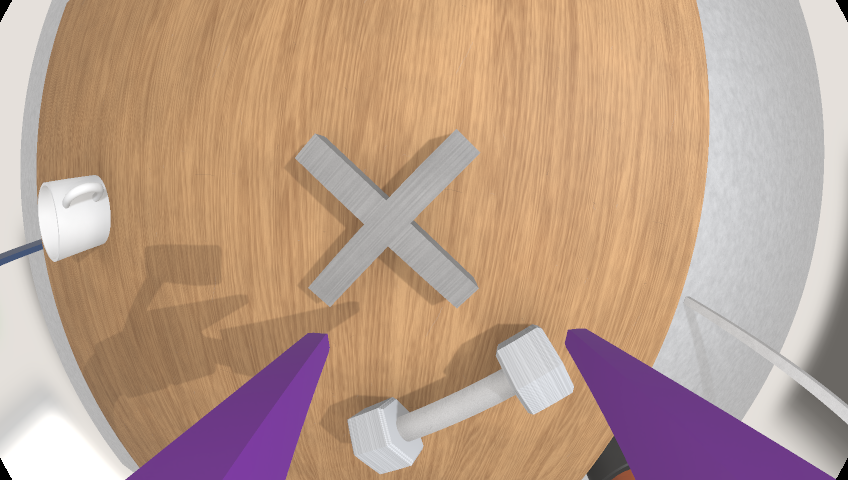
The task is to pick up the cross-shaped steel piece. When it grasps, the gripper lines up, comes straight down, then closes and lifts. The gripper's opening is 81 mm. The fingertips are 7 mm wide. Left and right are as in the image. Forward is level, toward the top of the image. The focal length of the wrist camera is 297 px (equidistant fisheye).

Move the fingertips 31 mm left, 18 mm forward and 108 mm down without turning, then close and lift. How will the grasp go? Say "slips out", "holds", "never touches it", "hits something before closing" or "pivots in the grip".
holds

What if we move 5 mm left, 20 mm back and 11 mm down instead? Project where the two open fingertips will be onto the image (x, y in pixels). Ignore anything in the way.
(330, 366) and (534, 364)

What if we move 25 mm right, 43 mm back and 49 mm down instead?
(410, 360) and (553, 353)

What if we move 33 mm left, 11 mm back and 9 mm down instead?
(263, 344) and (470, 355)

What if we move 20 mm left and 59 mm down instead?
(323, 277) and (480, 279)
